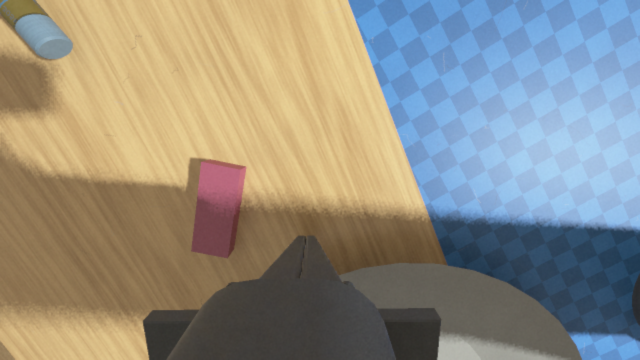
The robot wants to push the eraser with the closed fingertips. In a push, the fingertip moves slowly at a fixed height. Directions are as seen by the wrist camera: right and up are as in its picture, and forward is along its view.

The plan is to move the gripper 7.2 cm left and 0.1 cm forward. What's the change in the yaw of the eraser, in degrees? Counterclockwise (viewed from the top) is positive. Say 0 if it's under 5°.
-47

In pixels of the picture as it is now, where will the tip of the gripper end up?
(188, 240)

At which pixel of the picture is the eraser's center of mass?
(218, 208)

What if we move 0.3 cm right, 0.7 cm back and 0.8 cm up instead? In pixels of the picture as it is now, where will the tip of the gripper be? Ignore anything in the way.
(311, 229)

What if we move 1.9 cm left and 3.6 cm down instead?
(275, 298)
